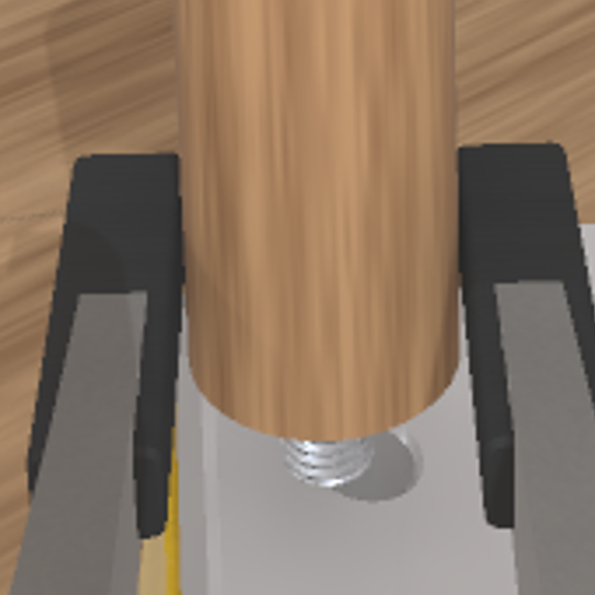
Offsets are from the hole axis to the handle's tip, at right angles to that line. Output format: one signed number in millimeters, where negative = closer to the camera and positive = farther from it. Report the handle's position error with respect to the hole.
-3
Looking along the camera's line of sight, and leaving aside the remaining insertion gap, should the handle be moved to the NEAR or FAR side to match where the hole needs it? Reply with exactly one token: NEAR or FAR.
FAR
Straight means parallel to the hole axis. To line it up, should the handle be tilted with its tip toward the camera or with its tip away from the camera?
Tilt it 4° with its tip away from the camera.
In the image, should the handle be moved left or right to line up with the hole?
Right
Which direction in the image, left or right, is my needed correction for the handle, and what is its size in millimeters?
Right, 3 mm
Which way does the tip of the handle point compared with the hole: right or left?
Right
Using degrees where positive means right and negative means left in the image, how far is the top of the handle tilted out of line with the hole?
-8°
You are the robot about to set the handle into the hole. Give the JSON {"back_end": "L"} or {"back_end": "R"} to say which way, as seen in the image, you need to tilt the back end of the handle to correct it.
{"back_end": "R"}
